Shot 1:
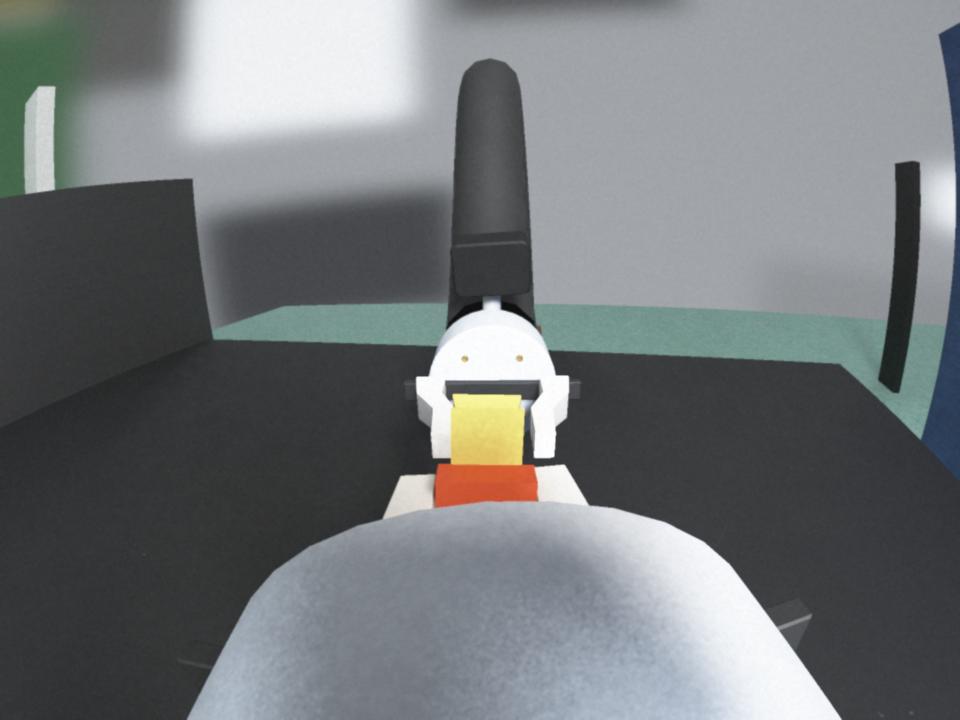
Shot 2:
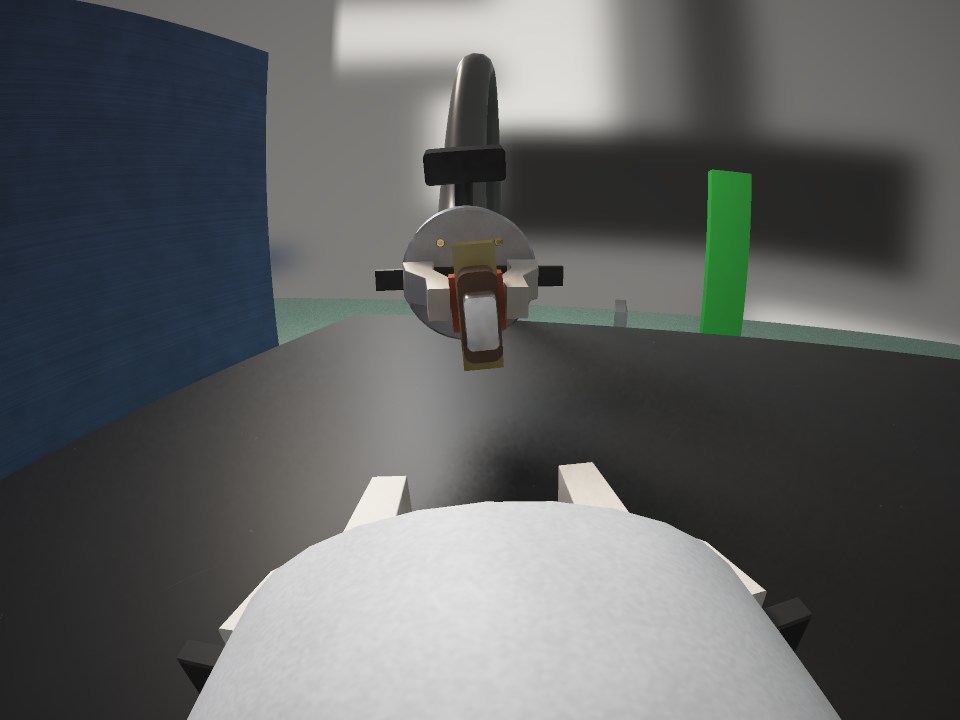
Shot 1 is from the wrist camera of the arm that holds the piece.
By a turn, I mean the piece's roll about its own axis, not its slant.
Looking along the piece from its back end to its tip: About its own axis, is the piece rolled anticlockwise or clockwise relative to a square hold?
Clockwise

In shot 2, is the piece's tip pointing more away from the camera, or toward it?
Toward

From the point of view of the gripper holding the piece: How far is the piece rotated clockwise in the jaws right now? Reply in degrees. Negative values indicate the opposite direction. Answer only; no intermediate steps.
4.4
